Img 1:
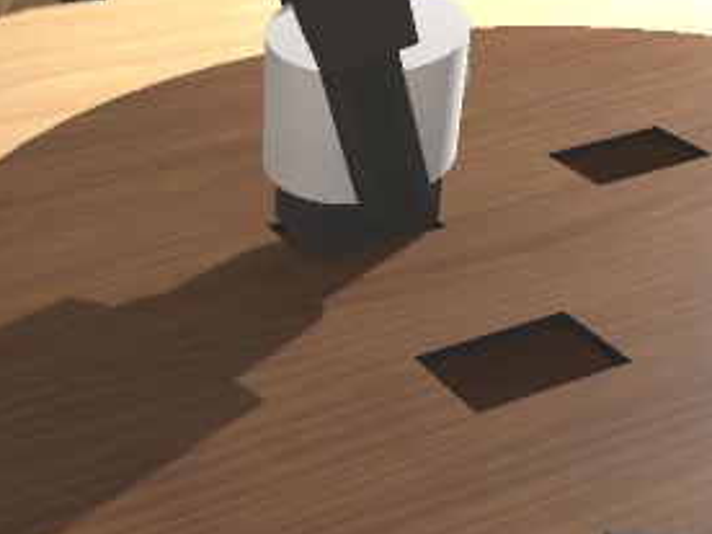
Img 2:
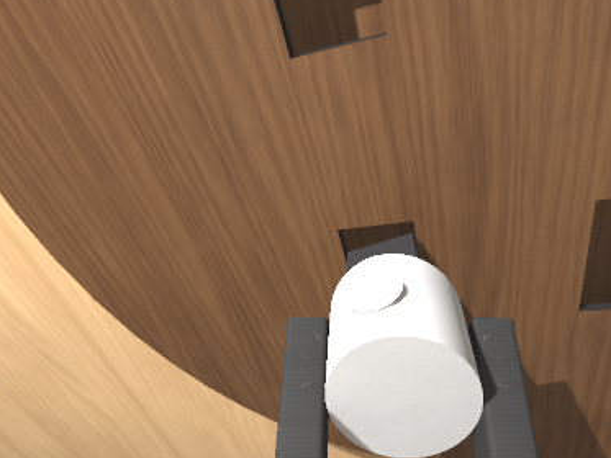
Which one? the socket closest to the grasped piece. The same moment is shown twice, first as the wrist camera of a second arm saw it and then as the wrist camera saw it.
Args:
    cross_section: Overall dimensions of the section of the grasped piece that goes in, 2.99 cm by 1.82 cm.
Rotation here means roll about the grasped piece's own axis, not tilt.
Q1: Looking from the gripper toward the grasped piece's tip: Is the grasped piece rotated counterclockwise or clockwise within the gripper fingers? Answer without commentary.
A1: Counterclockwise
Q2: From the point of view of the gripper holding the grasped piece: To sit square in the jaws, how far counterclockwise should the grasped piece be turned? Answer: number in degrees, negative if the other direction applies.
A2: -19
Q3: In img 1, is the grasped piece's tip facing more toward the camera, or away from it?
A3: Away
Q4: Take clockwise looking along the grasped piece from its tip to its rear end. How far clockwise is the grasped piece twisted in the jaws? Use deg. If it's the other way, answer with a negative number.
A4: 19
